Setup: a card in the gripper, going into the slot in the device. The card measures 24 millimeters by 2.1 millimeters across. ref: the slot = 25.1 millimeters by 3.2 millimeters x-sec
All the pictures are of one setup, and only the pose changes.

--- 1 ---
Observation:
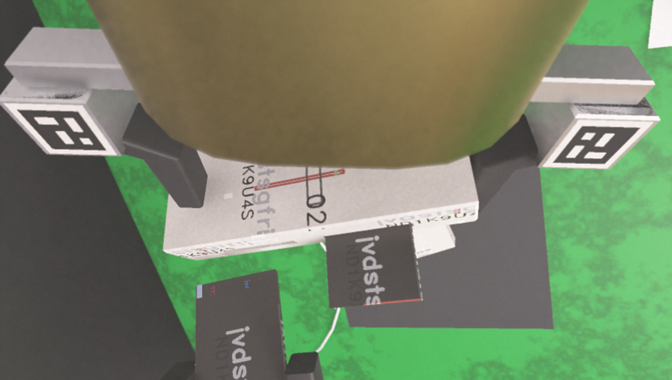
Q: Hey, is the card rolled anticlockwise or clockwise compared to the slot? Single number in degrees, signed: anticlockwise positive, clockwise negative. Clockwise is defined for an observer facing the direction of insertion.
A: -13
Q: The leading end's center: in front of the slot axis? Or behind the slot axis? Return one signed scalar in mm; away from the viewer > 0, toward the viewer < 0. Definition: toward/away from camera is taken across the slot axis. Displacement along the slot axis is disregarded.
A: +3.8
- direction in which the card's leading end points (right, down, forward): [-0.18, -0.85, 0.50]

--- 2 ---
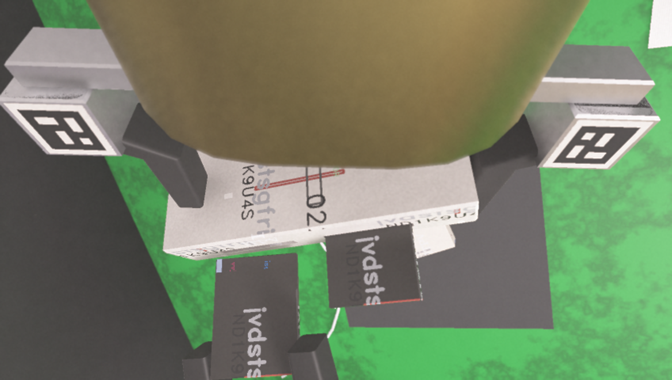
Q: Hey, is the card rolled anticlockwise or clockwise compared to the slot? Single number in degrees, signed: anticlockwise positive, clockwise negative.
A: -13
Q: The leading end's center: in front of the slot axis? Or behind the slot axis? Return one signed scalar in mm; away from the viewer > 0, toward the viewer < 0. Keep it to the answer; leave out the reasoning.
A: -0.1
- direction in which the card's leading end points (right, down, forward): [-0.06, -0.93, 0.36]

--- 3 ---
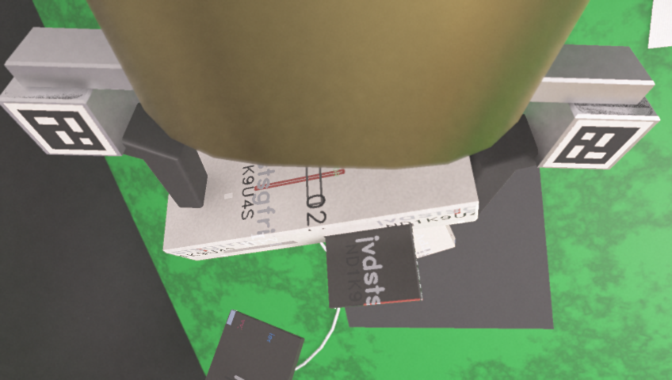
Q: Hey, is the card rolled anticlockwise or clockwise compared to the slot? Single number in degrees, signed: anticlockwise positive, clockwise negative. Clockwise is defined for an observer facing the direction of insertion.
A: +3
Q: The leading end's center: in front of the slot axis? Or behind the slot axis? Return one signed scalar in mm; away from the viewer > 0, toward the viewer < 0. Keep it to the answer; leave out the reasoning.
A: -1.8
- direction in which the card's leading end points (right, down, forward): [0.30, -0.92, 0.24]

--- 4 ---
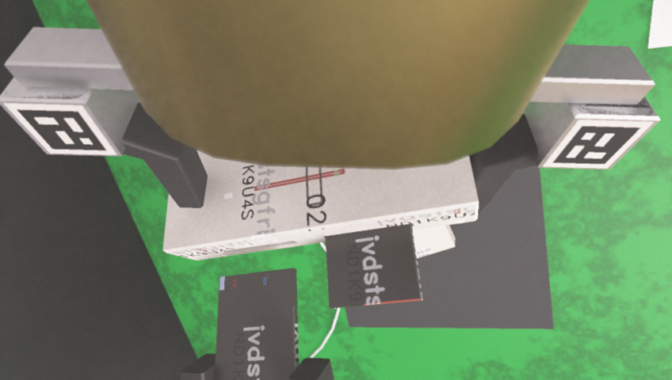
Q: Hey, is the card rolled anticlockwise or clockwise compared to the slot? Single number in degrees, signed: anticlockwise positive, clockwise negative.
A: 0
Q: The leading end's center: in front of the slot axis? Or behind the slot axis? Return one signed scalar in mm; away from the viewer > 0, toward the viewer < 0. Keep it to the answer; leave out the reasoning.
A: -0.1
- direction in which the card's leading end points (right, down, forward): [-0.06, -0.93, 0.36]

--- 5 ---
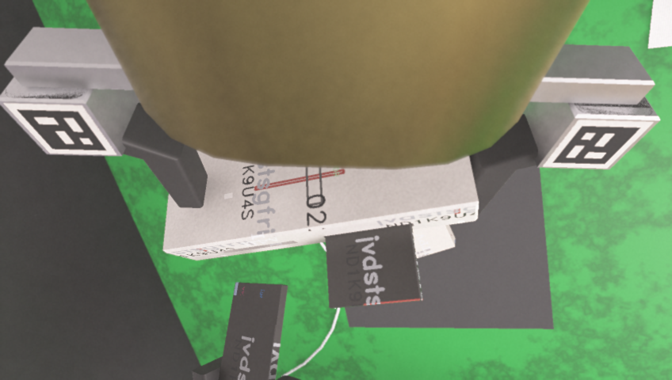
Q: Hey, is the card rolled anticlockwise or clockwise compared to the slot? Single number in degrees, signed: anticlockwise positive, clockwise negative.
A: +26
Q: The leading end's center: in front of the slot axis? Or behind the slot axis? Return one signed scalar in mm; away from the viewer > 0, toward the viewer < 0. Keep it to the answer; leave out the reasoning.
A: +1.9
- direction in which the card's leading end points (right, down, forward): [0.10, -0.95, 0.30]

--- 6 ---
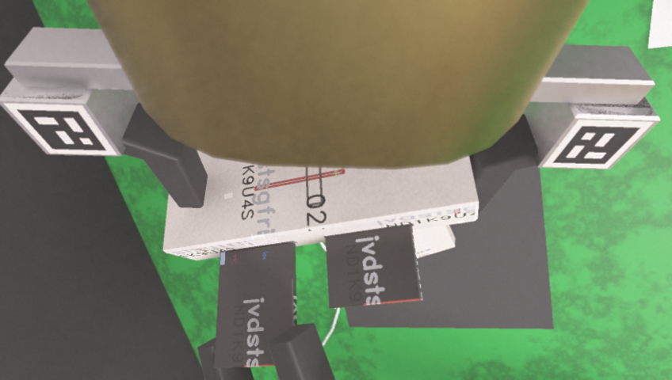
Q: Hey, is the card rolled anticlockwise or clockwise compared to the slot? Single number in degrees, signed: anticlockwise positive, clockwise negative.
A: 0
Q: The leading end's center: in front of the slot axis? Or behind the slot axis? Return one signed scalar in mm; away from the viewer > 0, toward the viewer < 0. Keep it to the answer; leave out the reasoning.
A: -0.1
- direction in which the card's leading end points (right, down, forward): [-0.06, -0.93, 0.36]

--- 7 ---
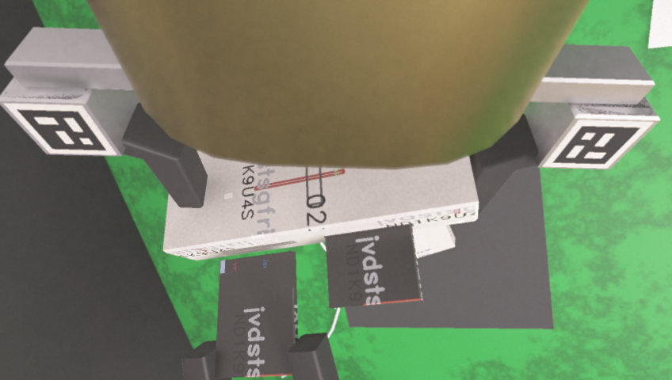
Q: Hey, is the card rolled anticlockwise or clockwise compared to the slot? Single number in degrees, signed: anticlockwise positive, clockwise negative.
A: 0
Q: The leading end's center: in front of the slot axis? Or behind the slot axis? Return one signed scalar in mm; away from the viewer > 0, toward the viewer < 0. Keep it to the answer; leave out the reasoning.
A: 0.0
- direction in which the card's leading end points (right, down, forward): [-0.06, -0.93, 0.36]

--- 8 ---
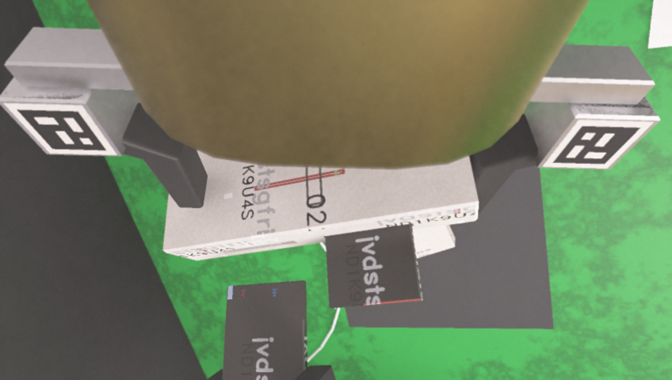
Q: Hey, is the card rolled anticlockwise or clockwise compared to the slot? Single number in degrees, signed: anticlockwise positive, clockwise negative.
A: -3
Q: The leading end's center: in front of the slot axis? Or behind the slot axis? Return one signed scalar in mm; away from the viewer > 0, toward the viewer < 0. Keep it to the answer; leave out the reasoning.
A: +0.5
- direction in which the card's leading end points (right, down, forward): [-0.04, -0.94, 0.33]
